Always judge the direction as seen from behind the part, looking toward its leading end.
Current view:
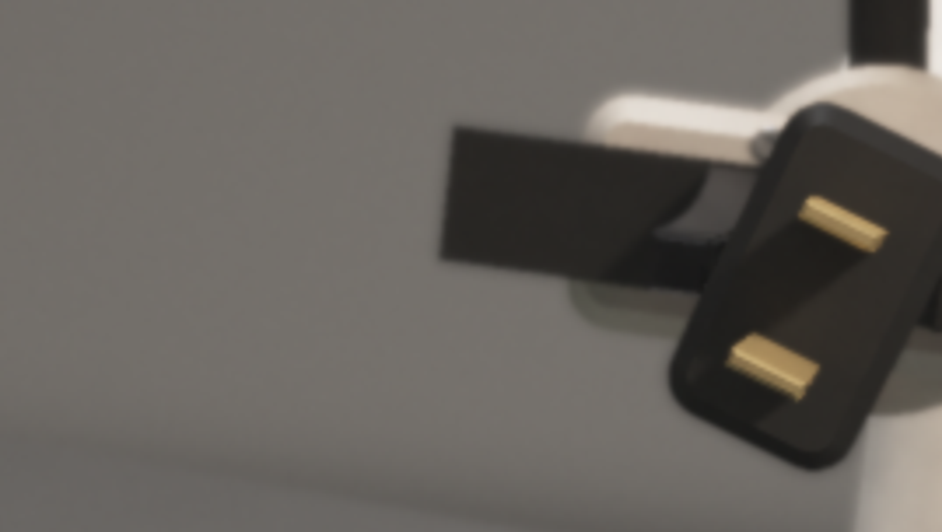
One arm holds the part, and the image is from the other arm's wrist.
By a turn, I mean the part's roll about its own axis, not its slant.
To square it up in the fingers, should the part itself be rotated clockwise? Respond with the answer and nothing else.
yes

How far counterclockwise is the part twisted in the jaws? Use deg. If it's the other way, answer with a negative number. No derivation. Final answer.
+19
